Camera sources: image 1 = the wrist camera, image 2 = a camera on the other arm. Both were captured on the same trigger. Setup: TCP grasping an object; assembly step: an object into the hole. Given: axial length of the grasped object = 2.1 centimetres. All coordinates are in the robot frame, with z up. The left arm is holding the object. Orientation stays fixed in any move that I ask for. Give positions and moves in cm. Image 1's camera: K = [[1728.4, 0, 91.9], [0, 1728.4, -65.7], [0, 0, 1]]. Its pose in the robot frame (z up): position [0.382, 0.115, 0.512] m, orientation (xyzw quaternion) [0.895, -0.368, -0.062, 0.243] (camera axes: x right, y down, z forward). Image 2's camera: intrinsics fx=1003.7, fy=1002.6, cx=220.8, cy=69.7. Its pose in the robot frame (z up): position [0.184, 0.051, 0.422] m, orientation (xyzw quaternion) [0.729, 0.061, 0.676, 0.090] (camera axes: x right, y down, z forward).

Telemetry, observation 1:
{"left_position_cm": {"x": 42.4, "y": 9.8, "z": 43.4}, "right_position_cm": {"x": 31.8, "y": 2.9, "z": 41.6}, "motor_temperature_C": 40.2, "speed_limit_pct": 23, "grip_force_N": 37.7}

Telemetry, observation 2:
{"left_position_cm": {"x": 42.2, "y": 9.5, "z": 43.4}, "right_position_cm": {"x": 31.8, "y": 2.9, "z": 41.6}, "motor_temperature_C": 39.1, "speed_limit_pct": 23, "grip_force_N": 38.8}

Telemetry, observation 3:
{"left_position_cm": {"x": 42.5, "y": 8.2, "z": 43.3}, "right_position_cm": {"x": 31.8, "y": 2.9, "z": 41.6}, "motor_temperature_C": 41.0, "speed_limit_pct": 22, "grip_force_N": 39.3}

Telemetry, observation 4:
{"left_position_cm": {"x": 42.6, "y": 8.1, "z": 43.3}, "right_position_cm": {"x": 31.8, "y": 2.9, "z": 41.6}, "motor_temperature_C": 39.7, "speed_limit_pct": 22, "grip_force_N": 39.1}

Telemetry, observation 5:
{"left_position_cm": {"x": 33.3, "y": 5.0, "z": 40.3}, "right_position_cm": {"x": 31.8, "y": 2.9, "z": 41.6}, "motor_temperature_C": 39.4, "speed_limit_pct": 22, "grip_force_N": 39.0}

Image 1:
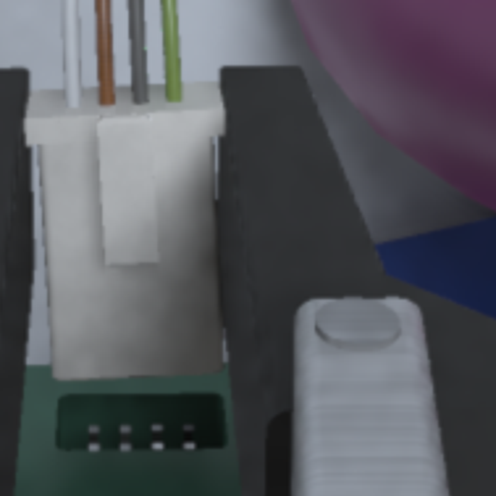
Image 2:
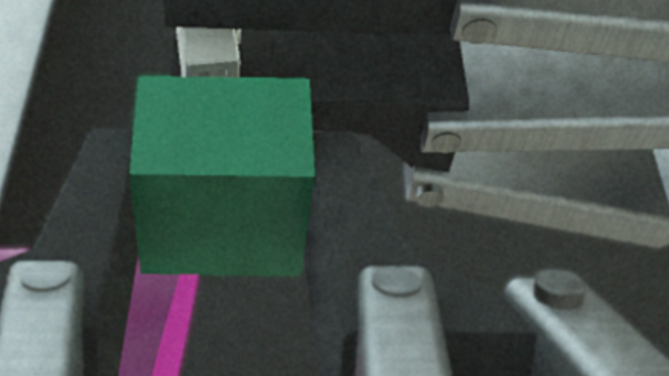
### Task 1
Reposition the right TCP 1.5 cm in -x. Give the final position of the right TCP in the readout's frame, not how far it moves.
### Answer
{"x": 30.3, "y": 2.9, "z": 41.6}

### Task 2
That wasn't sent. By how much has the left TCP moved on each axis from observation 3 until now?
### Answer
{"x": -9.2, "y": -3.2, "z": -3.0}
